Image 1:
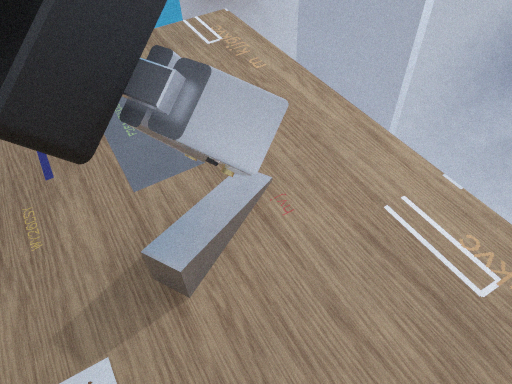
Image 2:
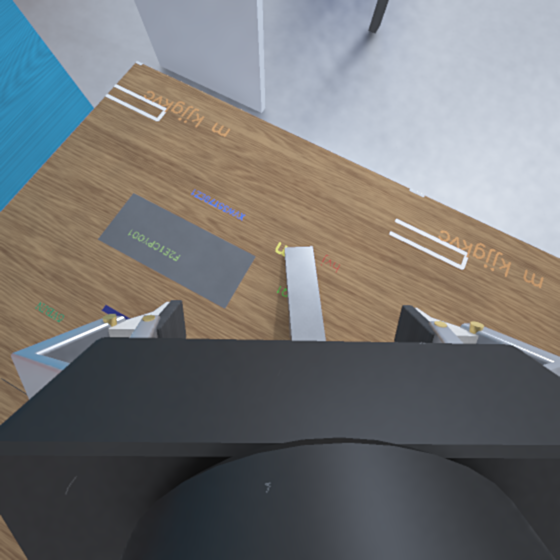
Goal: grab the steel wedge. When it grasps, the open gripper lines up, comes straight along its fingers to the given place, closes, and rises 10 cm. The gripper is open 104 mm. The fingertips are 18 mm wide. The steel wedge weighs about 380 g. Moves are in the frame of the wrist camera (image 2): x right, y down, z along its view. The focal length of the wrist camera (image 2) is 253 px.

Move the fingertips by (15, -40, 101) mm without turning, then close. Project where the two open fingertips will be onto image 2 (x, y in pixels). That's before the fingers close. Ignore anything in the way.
(245, 255) and (362, 258)

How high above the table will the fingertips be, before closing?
23 mm

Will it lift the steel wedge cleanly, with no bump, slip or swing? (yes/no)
no
